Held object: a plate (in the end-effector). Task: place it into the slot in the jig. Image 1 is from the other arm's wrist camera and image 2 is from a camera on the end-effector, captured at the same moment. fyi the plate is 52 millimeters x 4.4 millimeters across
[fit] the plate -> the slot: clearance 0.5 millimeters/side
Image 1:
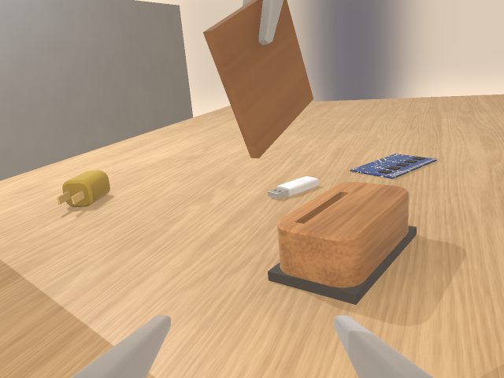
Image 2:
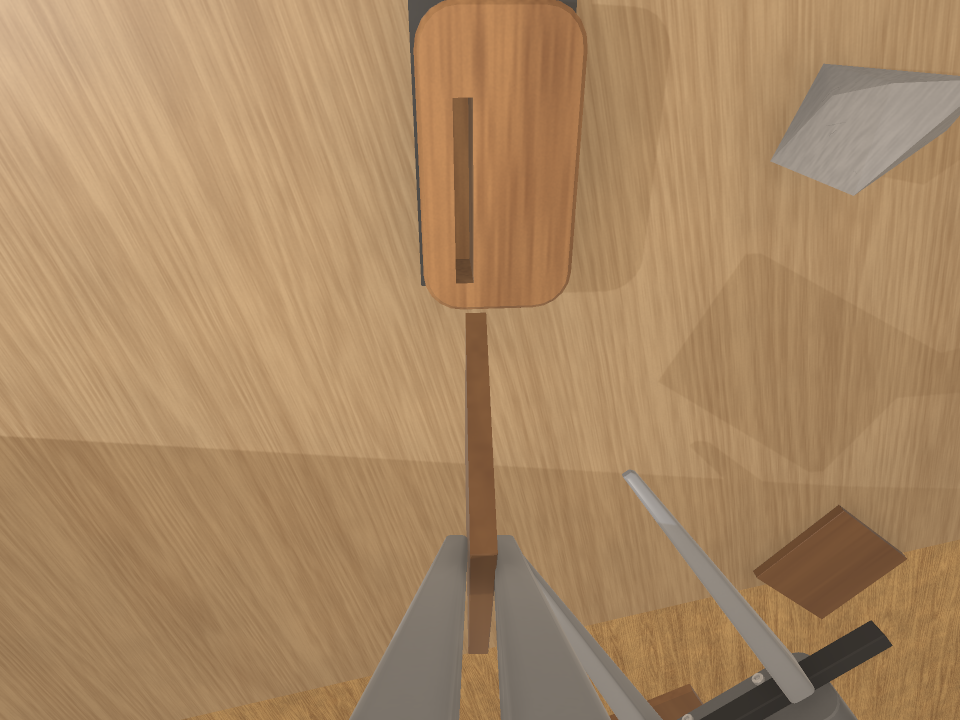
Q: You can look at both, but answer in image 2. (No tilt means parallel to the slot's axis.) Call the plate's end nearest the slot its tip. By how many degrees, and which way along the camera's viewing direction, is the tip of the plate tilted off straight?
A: 20° toward the camera

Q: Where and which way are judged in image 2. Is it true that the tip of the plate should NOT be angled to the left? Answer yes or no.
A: no

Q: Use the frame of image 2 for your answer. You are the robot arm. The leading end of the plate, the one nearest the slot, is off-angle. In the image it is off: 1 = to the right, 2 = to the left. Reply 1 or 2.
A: 1

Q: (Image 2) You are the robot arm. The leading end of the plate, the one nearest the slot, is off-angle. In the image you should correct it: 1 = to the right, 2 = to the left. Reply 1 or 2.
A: 2

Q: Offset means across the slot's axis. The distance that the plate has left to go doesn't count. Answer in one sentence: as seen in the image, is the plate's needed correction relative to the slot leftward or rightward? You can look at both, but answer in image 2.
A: Its needed correction is rightward.

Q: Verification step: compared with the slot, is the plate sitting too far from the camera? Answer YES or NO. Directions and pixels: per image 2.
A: YES
